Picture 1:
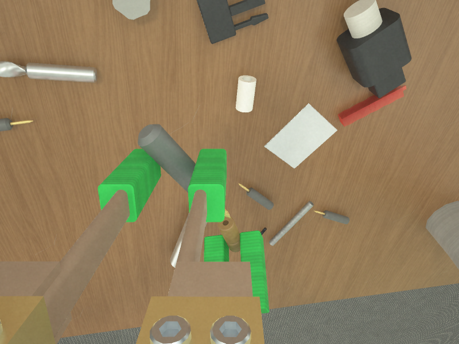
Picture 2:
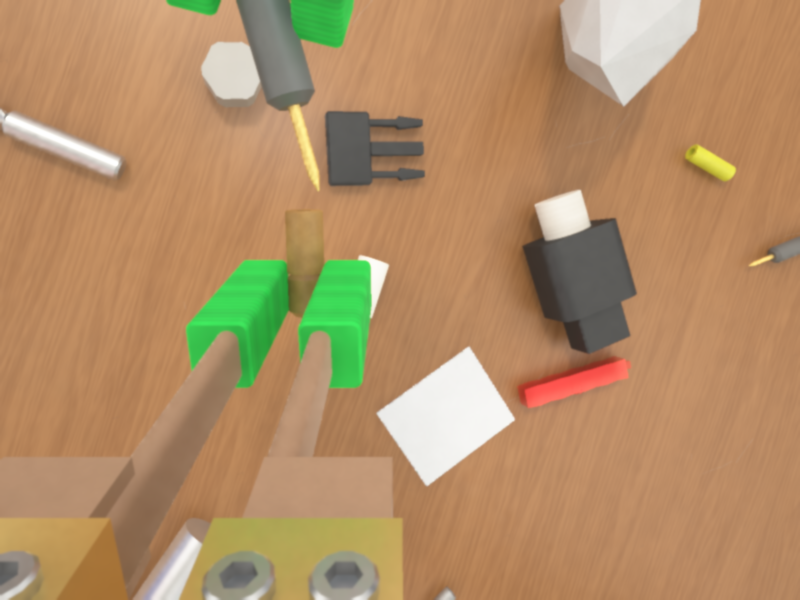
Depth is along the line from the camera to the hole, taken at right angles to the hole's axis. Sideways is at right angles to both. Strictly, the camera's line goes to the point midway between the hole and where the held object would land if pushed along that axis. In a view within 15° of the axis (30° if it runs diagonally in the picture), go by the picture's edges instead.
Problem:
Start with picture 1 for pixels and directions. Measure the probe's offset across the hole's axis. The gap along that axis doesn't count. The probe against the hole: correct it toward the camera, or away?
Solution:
away
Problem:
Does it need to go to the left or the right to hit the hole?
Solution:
left
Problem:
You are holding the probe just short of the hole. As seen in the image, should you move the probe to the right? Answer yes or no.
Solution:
No
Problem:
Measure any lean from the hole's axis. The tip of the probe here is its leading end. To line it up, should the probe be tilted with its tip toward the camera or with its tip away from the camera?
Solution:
Tilt it 7° with its tip away from the camera.
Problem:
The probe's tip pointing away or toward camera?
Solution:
toward
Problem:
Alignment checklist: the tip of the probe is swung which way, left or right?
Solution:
right
